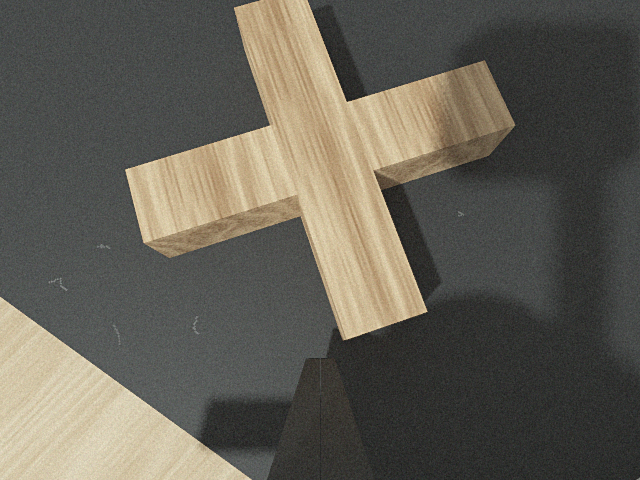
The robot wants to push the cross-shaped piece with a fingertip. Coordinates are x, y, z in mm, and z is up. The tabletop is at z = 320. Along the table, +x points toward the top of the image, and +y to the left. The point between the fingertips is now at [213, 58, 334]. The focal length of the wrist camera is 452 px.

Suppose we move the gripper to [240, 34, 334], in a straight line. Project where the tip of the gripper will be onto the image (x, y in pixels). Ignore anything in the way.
[407, 265]

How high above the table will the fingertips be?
14 mm

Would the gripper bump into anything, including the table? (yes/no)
yes

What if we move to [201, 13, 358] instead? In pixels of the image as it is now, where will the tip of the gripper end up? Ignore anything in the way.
[538, 433]

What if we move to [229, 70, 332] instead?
[275, 305]

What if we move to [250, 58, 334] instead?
[320, 229]
